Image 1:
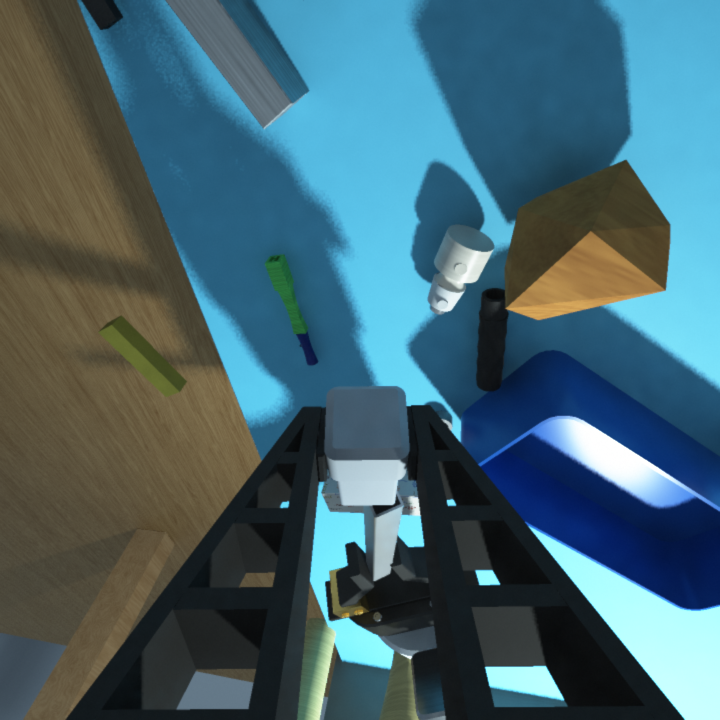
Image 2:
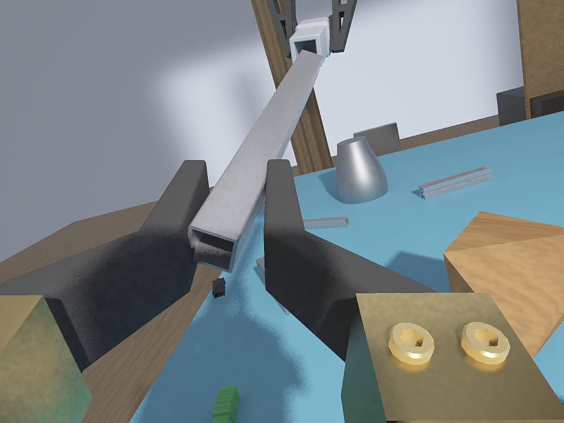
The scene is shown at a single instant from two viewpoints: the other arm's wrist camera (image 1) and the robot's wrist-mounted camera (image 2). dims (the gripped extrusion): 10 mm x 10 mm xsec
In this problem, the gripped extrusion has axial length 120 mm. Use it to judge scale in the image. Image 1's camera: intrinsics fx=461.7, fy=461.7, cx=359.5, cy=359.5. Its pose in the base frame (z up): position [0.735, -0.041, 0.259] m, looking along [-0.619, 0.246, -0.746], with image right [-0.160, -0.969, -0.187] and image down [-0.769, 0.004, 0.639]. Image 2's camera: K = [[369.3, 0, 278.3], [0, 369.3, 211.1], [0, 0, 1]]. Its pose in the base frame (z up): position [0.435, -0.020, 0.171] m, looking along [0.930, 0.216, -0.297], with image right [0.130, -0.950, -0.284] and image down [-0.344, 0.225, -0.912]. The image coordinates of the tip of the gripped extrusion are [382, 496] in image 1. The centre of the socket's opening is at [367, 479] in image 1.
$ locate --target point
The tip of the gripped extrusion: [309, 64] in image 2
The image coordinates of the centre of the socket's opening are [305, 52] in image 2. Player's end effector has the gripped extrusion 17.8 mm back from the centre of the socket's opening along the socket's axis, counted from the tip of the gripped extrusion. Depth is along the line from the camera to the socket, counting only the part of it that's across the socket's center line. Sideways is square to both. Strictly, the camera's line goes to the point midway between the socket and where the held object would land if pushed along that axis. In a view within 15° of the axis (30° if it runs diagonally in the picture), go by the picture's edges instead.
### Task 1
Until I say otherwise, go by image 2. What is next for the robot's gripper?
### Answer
Turn the gripped extrusion 23° anticlockwise, as seen from its back end. Shift the gripped extrusion 4 mm to the left and 2 mm further from the camera. Then guide it straight in.
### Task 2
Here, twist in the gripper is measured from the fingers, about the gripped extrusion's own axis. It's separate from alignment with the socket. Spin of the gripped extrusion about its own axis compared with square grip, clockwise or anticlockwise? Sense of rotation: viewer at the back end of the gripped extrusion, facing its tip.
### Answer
Clockwise
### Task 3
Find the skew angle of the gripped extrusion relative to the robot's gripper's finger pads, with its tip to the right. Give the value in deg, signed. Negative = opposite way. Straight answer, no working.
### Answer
13
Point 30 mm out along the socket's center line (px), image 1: [367, 511]
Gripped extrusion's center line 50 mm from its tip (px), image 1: [380, 535]
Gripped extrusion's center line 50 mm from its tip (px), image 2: [285, 108]
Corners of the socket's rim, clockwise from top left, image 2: [293, 42], [315, 39], [317, 62], [296, 65]
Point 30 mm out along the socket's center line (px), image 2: [293, 71]
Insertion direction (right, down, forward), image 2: [0.23, -0.60, 0.77]
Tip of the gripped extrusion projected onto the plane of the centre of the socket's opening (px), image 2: [315, 53]
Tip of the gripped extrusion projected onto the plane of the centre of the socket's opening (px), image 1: [384, 476]
